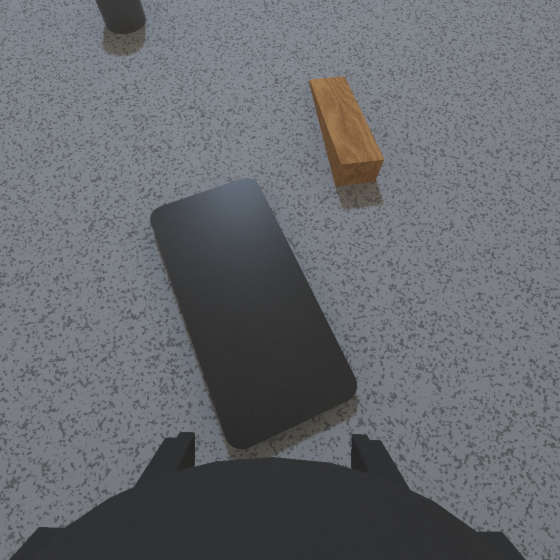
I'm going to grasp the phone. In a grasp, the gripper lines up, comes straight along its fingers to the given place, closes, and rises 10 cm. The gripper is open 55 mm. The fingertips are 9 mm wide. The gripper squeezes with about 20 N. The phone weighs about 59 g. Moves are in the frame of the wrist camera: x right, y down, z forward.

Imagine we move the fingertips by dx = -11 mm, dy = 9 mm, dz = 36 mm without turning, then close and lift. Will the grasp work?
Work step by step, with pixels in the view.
Open fingertips: (188, 431) and (310, 432)
Their height above the table: 6 mm
Way in: clear.
The fingers overlap it by 4 mm from their tips.
They meet a corner or a slope.
That's too steep for friction to hold.
Answer: No.

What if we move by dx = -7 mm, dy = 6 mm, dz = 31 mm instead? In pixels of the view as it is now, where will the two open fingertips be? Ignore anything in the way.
(195, 428) and (321, 430)

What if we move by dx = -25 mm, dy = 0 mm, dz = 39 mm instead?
(162, 409) and (281, 410)

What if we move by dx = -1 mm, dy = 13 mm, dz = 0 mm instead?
(192, 485) and (347, 487)

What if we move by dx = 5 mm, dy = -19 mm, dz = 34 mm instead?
(224, 370) and (347, 371)
